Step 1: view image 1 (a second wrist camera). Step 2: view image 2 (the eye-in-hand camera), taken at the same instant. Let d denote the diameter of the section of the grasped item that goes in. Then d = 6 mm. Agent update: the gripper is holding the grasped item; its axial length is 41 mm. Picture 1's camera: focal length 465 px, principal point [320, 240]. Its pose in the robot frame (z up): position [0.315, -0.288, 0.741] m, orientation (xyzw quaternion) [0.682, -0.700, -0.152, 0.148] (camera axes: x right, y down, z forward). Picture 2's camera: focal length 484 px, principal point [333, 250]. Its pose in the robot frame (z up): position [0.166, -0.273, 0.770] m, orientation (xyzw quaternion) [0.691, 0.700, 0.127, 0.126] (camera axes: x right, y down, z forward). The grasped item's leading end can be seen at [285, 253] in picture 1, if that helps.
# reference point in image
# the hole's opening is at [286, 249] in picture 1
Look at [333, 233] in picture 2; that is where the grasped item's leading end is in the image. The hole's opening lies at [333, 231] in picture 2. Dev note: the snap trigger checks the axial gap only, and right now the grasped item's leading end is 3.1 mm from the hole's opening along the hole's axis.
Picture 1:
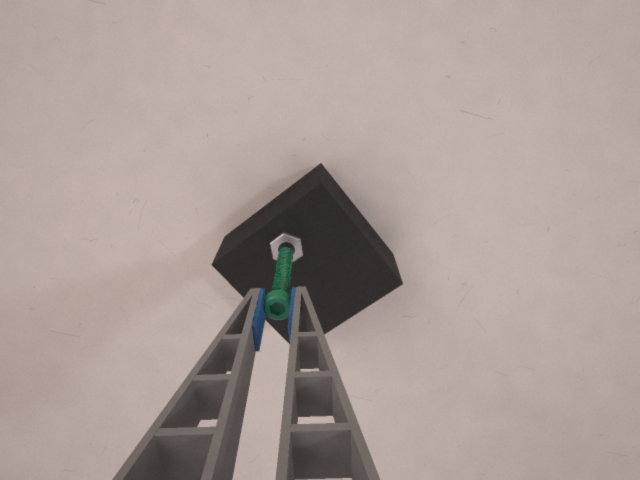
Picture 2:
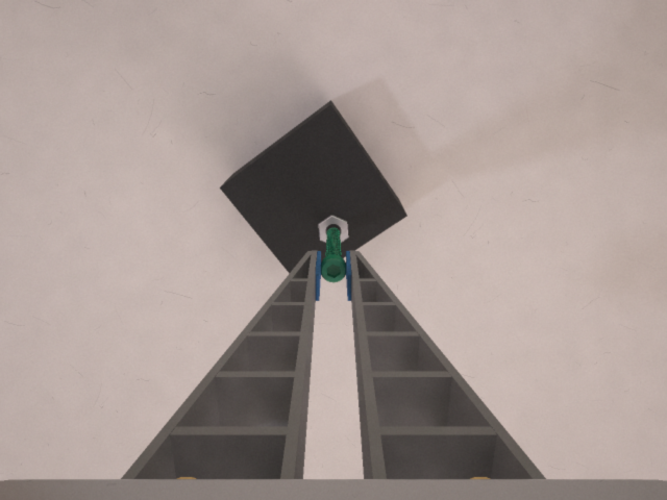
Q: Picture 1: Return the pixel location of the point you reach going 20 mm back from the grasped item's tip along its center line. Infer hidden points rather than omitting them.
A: [282, 277]

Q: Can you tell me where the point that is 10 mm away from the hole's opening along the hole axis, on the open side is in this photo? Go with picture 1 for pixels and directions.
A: [284, 261]

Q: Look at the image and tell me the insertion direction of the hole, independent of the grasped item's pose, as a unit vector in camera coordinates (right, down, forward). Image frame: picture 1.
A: [0.00, -0.41, 0.91]

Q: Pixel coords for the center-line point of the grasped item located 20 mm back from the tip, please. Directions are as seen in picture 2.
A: [333, 250]

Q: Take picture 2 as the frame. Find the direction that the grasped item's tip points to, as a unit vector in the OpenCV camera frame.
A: [0.00, -0.35, 0.94]

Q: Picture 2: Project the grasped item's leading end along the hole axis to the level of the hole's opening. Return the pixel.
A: [333, 231]

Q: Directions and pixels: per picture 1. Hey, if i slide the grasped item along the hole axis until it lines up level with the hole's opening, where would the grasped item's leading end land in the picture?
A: [286, 249]
